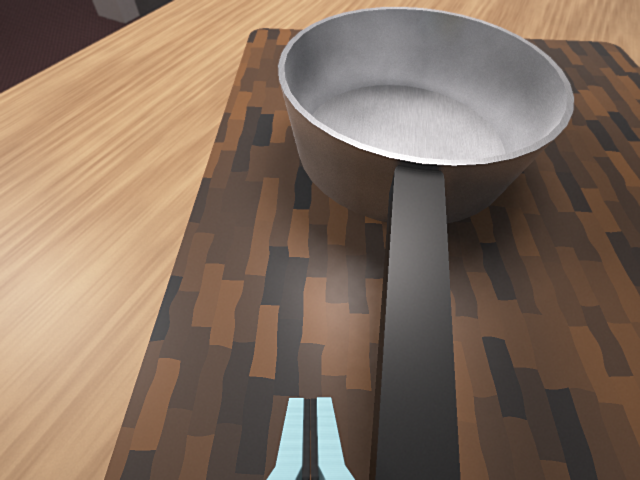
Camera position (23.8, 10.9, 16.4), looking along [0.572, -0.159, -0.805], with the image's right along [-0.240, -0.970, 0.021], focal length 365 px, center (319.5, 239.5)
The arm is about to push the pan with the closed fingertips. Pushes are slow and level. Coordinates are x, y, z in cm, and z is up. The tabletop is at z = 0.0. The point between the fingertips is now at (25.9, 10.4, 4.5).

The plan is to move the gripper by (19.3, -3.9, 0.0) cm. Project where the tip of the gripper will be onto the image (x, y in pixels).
(302, 69)

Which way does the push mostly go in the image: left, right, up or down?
up

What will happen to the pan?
It slides, and turns clockwise by about 30° (seen from above).

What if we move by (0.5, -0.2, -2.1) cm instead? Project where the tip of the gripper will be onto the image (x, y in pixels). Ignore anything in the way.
(312, 413)

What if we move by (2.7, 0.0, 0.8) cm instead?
(291, 324)

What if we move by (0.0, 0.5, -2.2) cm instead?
(296, 435)

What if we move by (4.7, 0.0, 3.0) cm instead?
(275, 235)

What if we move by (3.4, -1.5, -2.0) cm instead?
(326, 330)

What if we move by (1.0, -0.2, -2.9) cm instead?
(309, 405)

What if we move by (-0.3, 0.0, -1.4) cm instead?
(312, 438)
